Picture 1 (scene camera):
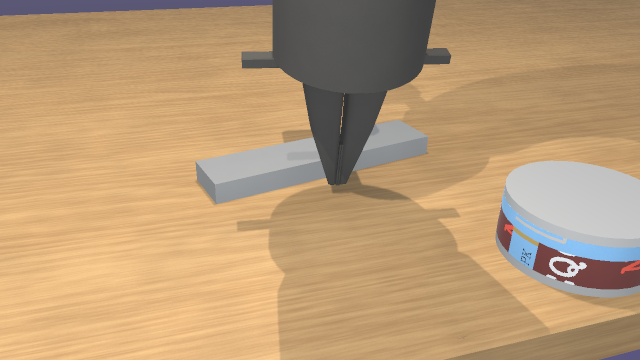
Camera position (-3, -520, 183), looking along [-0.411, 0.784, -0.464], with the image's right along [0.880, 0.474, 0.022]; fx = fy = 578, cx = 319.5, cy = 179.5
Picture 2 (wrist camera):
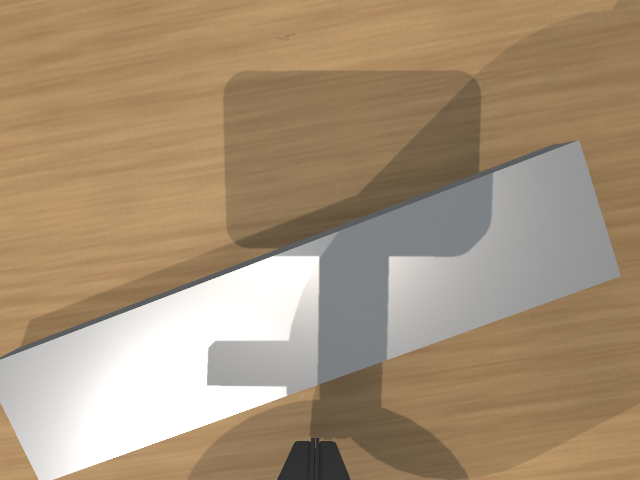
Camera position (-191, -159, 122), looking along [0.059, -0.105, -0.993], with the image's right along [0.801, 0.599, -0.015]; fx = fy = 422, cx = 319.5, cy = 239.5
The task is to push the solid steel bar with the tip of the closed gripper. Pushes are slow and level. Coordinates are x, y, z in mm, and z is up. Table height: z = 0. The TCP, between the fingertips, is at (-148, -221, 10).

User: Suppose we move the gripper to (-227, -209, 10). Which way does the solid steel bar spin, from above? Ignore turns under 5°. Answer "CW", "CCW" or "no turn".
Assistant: CW

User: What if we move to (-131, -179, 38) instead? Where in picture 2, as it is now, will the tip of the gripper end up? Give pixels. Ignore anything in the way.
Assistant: (498, 440)

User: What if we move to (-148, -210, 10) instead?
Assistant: (339, 425)
